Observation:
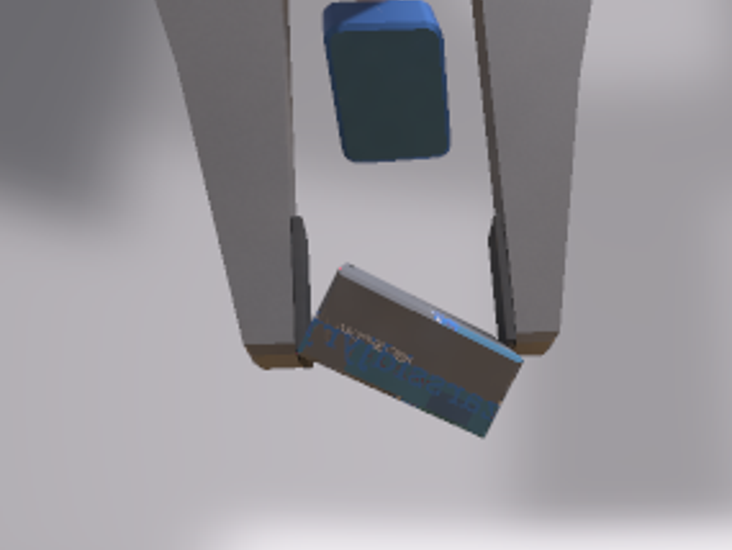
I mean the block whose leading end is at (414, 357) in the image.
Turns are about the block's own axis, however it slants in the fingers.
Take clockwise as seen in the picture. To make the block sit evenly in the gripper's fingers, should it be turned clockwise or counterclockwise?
Counterclockwise
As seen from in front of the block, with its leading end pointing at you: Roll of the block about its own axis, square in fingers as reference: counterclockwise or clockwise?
Clockwise
